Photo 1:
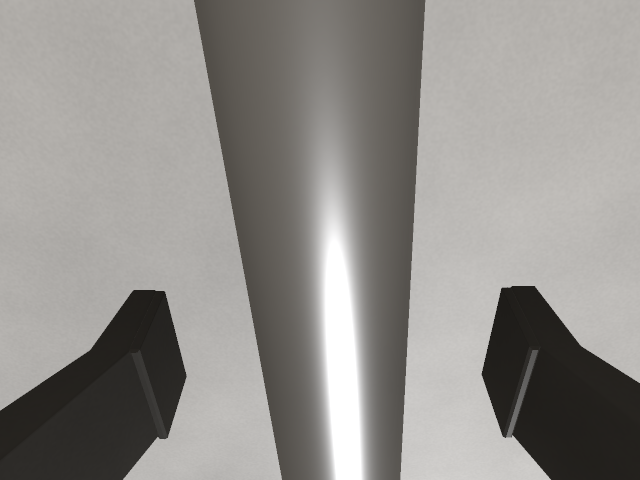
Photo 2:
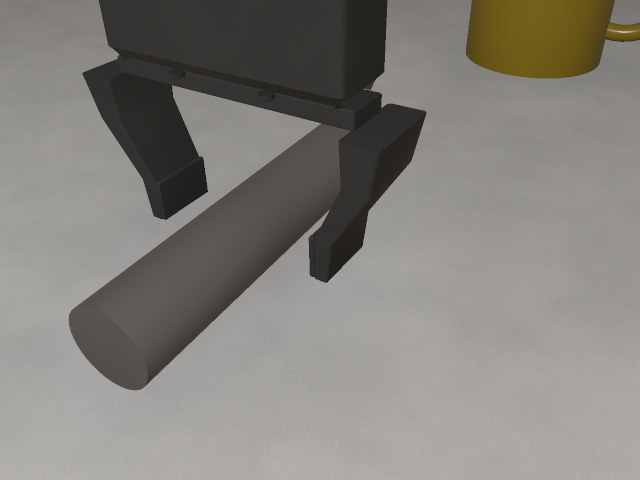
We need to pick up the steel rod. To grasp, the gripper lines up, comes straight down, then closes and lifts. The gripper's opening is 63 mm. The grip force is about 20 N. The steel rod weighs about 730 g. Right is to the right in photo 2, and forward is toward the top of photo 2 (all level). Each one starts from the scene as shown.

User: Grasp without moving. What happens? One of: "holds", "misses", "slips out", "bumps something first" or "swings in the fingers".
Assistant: holds

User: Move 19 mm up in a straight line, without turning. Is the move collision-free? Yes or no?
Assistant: Yes

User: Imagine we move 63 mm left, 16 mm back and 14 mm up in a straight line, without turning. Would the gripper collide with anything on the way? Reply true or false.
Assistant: true
